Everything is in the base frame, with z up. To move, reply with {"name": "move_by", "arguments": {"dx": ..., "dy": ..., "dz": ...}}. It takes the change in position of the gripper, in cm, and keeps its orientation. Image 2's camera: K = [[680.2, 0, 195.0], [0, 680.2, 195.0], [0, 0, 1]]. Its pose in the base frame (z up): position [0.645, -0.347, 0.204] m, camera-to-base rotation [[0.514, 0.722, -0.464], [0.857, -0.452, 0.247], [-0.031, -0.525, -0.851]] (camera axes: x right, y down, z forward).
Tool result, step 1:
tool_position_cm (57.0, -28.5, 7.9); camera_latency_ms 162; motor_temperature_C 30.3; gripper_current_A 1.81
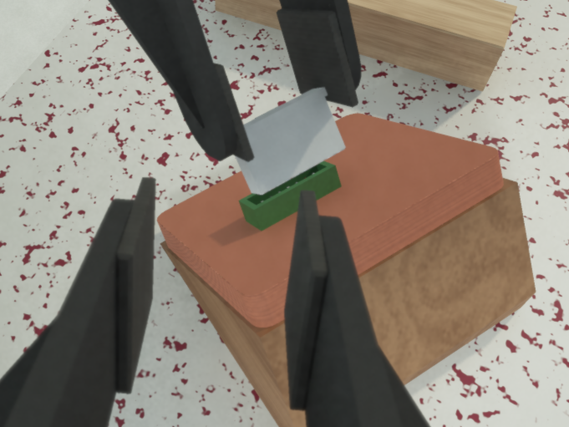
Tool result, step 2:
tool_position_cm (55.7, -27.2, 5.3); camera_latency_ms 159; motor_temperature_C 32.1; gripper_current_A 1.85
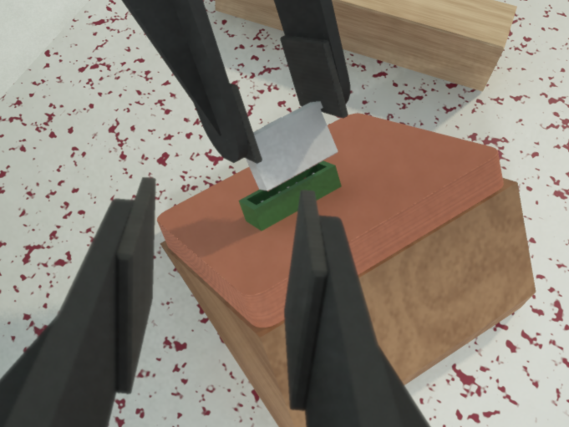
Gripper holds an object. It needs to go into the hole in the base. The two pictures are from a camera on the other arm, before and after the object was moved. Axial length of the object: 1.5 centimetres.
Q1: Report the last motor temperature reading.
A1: 32.1 C
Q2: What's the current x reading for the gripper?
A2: 55.7 cm
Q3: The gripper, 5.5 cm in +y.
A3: {"name": "move_by", "arguments": {"dx": 0.0, "dy": 5.5, "dz": 0.0}}
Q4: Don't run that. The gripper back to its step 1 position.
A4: {"name": "move_by", "arguments": {"dx": 1.3, "dy": -1.3, "dz": 2.6}}
